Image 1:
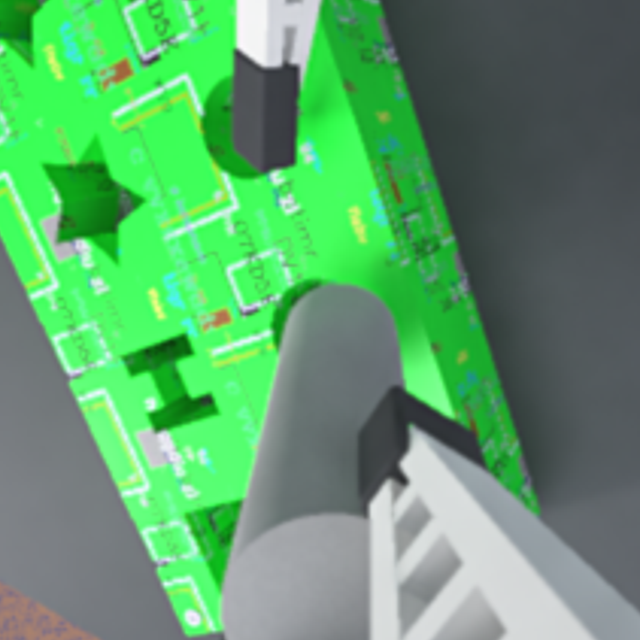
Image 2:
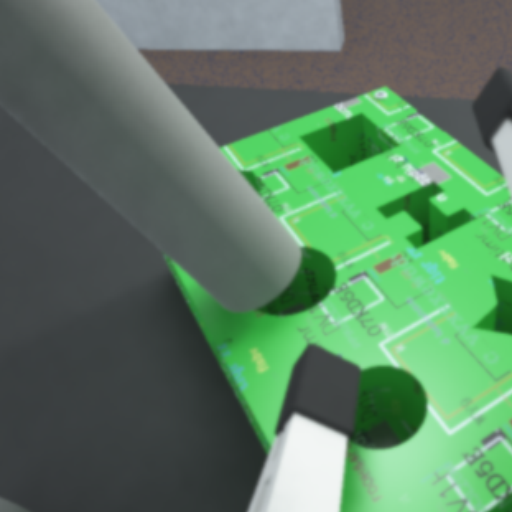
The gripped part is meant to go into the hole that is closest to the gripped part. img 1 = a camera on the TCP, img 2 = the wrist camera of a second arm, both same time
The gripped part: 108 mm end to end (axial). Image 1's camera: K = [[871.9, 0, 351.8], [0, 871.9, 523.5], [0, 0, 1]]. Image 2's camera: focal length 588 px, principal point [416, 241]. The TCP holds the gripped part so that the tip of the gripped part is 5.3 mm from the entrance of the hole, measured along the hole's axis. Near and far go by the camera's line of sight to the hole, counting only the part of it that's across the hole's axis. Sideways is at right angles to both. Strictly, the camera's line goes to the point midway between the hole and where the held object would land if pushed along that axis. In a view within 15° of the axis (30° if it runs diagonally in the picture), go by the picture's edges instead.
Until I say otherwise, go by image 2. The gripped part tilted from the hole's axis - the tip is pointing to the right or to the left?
right
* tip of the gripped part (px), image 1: [340, 340]
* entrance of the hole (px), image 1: [320, 334]
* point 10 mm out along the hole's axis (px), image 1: [302, 344]
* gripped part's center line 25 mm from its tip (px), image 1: [339, 375]
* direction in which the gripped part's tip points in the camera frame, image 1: [0.00, -0.46, 0.89]
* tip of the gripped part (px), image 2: [259, 271]
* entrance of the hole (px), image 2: [290, 278]
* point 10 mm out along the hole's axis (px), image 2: [283, 252]
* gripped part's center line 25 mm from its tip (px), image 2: [197, 207]
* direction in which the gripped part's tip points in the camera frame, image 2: [0.38, 0.62, 0.68]
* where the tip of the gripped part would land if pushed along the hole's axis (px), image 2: [263, 285]
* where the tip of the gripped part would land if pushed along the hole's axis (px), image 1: [349, 334]
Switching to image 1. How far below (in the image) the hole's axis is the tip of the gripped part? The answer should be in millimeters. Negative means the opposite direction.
+3.4
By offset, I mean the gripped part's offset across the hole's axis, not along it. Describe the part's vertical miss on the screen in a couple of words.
Too far down
